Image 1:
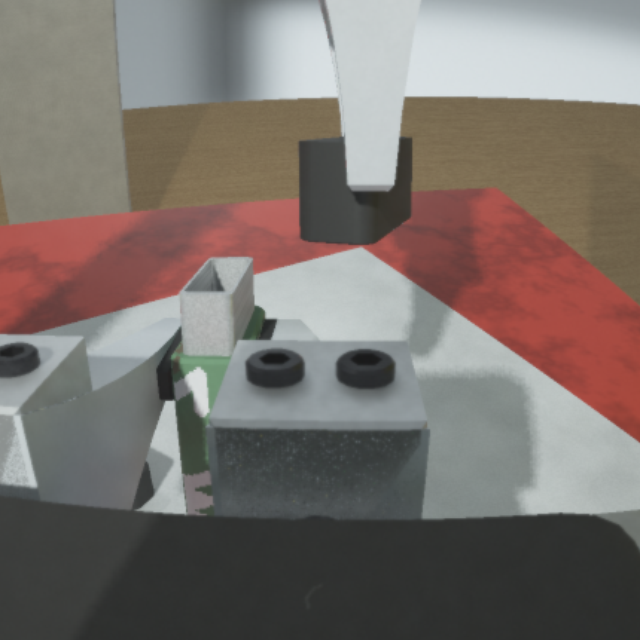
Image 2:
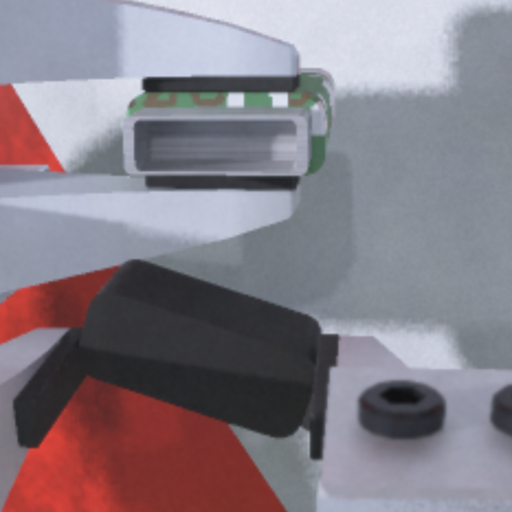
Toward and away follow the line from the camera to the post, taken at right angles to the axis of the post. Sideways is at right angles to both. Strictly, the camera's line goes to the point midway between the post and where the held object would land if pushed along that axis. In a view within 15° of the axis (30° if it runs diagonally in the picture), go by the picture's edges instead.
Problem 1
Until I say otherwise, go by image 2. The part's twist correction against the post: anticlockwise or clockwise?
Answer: The twist correction is anticlockwise.
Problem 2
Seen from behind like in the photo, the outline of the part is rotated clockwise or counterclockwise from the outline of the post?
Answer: clockwise
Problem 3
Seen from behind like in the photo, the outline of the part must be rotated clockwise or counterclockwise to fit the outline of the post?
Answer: counterclockwise
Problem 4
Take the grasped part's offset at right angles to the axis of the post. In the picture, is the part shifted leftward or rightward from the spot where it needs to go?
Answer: It's shifted rightward.
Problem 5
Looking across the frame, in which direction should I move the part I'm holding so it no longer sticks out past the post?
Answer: To the left.
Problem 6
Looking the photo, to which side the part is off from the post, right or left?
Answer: Right
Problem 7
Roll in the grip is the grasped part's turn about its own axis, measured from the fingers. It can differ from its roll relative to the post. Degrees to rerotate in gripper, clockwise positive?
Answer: -18°
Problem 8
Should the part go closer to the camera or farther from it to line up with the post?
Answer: Closer
